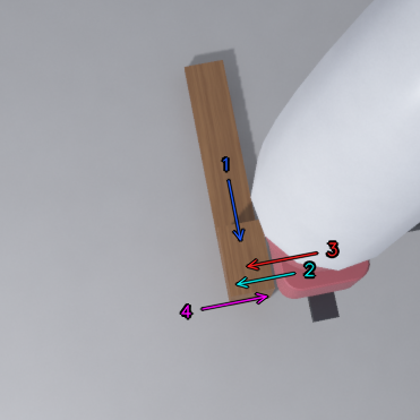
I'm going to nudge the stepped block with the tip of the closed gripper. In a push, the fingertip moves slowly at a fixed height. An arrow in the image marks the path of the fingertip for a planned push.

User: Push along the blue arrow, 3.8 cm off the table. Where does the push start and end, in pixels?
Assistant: From (228, 180) to (240, 239)

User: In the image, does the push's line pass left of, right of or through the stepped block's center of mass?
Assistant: Through it

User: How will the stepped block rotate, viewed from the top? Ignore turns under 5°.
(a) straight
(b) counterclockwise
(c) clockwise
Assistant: a
